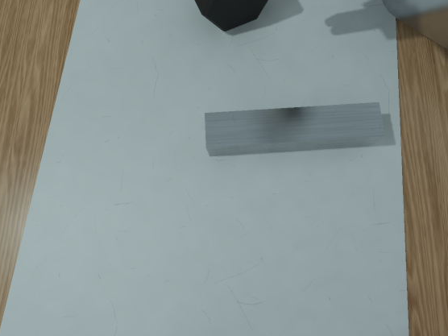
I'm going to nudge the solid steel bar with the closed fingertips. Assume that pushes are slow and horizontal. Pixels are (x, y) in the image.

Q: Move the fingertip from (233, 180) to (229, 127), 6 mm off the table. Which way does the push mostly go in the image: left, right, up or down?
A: up

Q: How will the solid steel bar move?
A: It slides, and turns clockwise by about 20° (seen from above).
